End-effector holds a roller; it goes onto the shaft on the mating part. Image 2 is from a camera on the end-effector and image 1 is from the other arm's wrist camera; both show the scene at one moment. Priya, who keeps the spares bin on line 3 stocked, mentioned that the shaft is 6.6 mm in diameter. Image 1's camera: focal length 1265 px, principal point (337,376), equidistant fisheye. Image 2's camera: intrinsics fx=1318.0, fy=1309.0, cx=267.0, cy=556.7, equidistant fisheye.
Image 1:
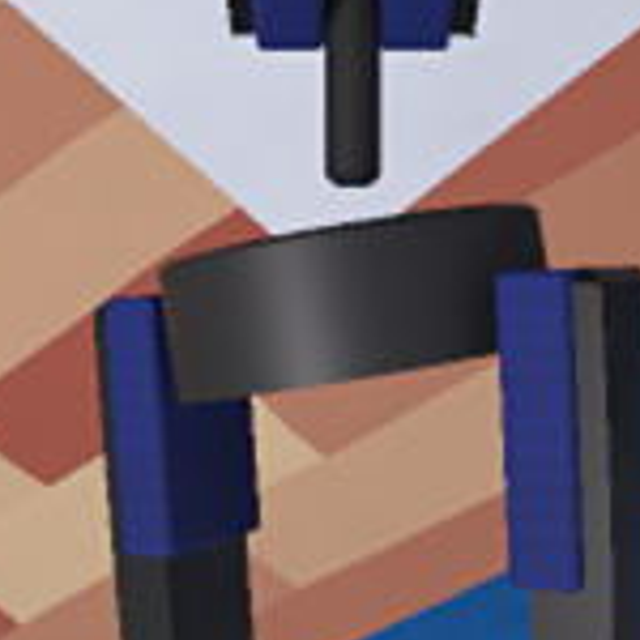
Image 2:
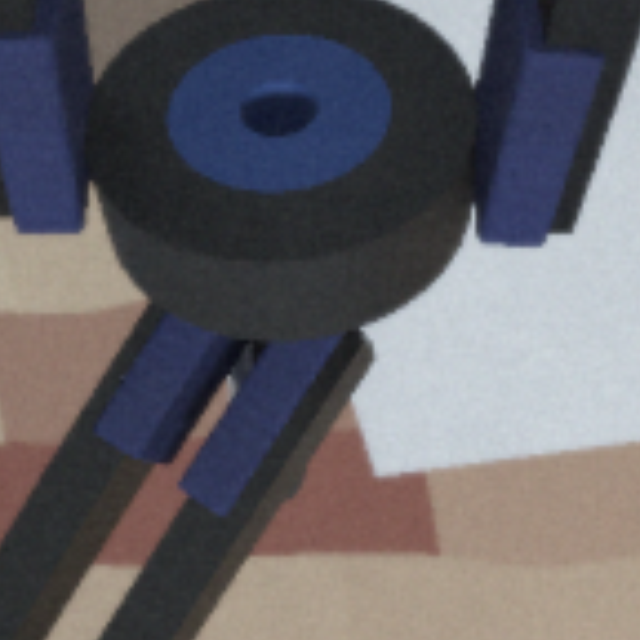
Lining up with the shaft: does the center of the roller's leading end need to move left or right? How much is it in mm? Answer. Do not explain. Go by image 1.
right, 0.7 mm
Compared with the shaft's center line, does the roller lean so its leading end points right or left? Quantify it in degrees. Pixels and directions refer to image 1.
left, 10 degrees
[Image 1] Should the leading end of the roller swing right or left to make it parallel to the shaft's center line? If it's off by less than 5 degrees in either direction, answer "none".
right
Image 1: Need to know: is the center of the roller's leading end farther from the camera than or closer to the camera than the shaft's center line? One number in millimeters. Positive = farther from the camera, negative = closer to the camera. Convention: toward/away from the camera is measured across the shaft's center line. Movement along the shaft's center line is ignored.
1.1
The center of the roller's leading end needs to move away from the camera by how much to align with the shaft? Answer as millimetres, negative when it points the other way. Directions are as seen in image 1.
-1.1
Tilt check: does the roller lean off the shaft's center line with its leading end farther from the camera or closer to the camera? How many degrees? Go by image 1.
closer, 4 degrees
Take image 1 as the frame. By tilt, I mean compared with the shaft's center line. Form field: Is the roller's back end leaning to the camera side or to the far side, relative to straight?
The back end leans 4° to the far side.
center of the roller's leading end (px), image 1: (347,235)
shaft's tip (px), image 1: (353,184)
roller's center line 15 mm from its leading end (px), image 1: (368,363)
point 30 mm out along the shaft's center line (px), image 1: (353,444)
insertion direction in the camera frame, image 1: [0.00, -1.00, 0.02]
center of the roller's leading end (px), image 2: (288,196)
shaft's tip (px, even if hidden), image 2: (277,223)
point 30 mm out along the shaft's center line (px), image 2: (283,82)
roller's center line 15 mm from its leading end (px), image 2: (279,111)
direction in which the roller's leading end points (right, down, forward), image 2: [0.09, 0.42, 0.90]
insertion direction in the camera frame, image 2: [-0.01, 0.28, 0.96]
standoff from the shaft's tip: 5.9 mm
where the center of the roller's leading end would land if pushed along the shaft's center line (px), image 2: (287,220)
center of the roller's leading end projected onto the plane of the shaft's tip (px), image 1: (347,185)
